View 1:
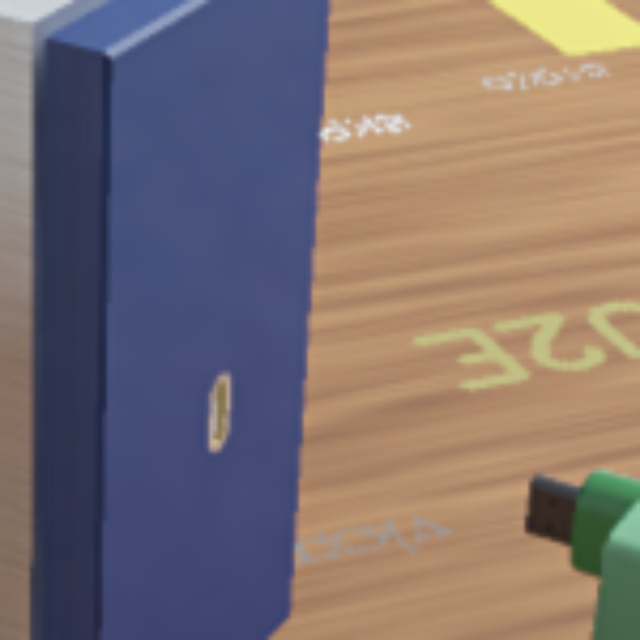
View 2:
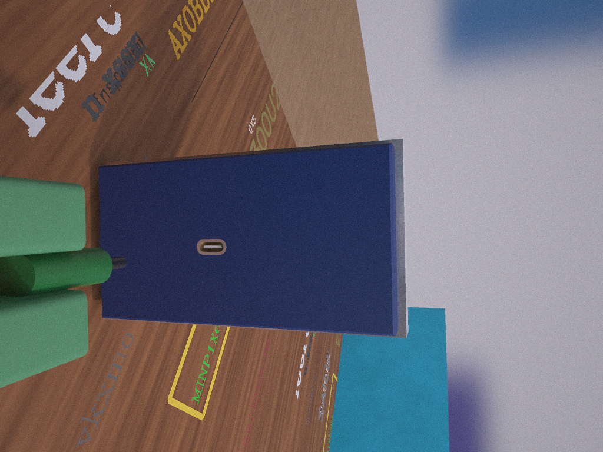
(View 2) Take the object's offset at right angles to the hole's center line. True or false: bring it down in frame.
False
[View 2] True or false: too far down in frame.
True
